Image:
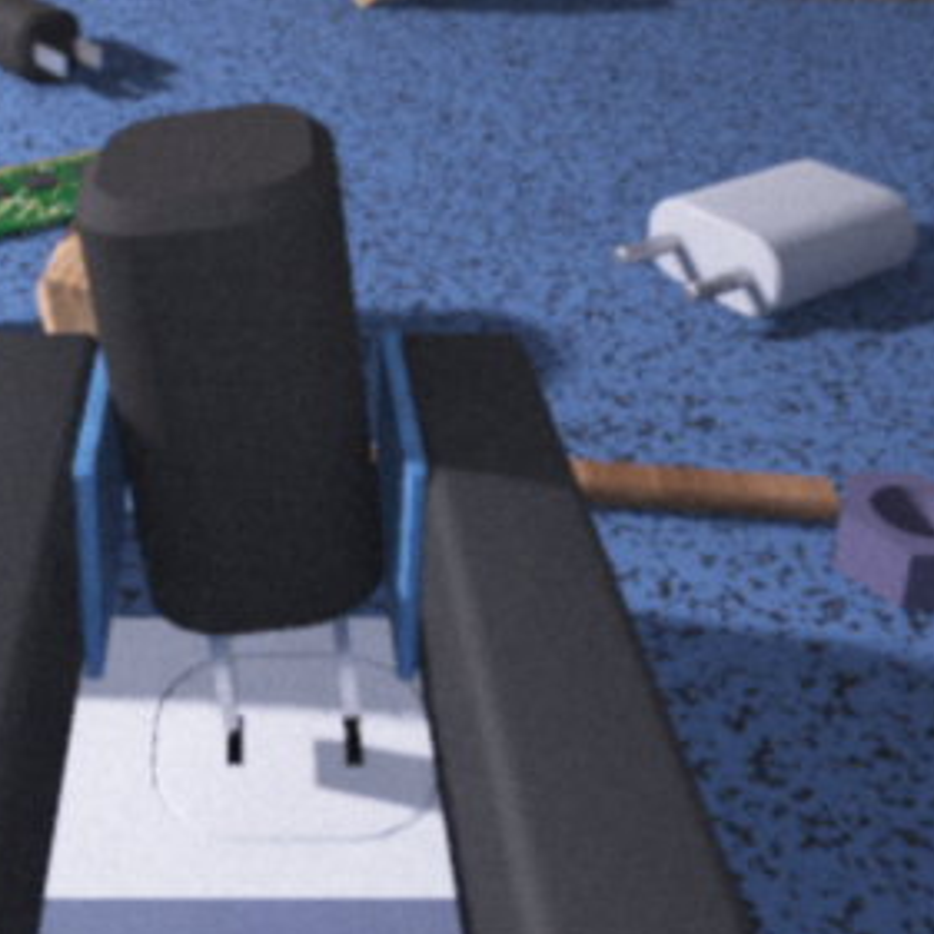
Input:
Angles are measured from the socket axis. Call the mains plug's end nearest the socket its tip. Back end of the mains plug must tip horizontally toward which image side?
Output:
Right
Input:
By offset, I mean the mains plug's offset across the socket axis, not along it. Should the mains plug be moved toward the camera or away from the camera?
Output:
away from the camera
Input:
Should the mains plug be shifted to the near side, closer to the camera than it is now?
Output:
No
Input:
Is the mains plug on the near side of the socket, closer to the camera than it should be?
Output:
Yes
